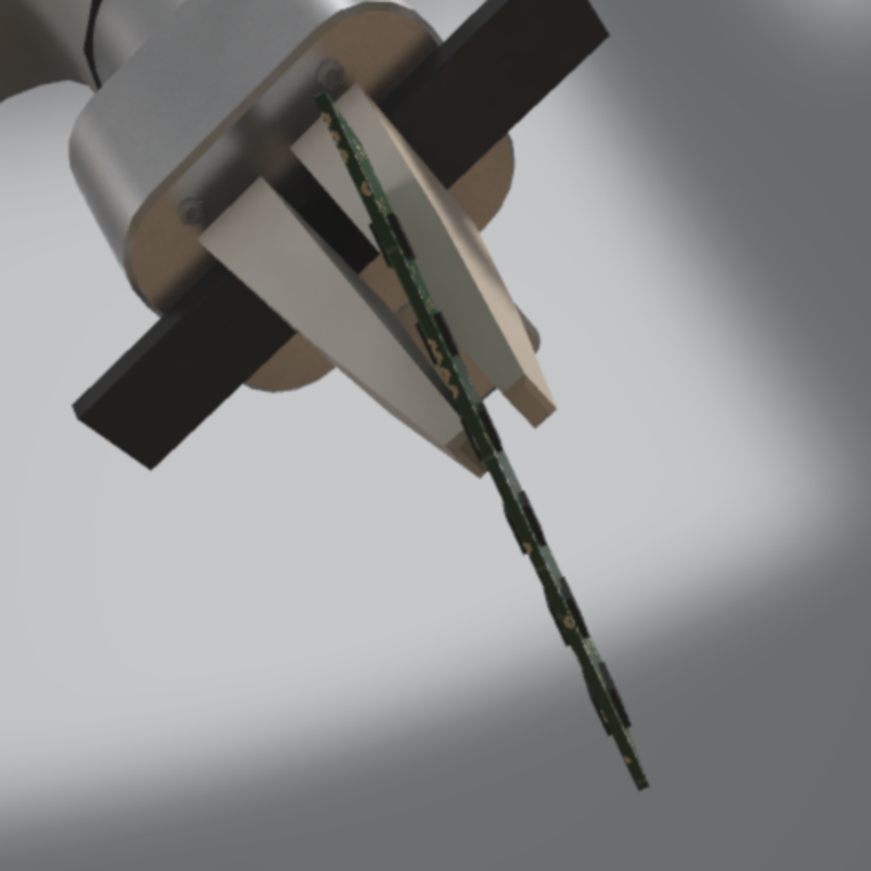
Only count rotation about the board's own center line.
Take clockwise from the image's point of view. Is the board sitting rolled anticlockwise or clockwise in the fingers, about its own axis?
Clockwise
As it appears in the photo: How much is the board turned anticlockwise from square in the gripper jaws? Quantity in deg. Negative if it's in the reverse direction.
-17
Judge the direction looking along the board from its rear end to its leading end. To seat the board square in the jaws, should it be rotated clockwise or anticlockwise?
Clockwise
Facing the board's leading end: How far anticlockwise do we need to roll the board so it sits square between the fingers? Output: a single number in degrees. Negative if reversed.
17
